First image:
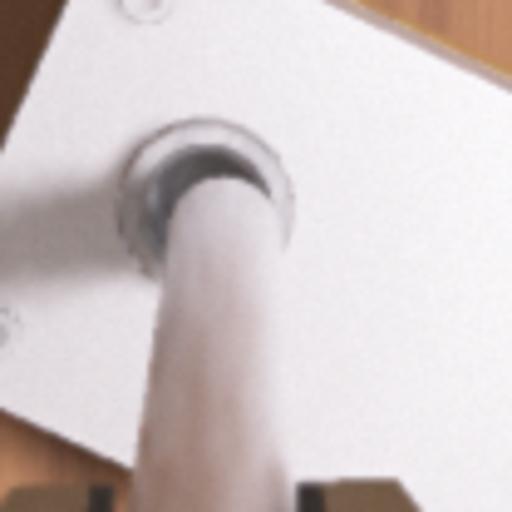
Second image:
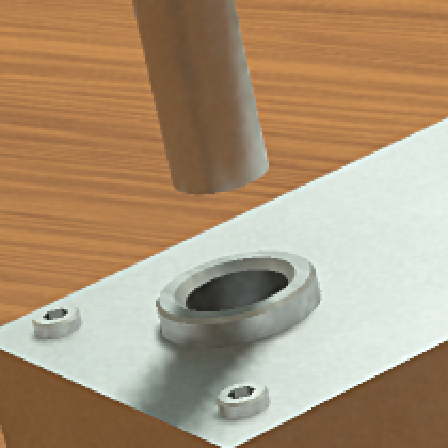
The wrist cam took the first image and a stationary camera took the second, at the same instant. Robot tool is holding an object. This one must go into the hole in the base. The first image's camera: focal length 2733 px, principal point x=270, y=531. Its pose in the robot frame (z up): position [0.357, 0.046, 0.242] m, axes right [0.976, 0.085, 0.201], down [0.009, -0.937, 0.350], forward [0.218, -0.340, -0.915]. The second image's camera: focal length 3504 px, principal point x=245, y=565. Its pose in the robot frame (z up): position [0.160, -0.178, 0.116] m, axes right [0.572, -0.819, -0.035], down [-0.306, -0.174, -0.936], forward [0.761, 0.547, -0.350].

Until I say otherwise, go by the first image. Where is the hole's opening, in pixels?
x=205, y=211
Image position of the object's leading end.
x=224, y=233
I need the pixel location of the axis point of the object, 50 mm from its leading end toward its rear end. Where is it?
x=216, y=390
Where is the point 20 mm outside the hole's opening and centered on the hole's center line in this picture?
x=201, y=254
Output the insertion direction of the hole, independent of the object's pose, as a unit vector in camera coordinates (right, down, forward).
[-0.01, -0.27, 0.96]
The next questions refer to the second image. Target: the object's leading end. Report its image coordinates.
x=220, y=174
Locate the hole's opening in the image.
x=234, y=284
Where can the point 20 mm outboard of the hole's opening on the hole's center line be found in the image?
x=184, y=71
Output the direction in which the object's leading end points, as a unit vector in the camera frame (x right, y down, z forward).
[0.19, 0.86, 0.46]
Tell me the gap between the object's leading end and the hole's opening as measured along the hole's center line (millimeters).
9.8 mm
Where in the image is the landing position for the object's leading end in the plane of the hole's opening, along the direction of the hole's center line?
x=244, y=276
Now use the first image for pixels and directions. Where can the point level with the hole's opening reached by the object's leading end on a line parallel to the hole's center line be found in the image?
x=225, y=213
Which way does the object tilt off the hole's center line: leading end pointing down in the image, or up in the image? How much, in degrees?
Up, 1°
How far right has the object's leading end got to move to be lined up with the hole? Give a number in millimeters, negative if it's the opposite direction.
-1.6
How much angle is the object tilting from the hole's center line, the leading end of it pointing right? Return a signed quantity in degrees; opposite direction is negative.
0
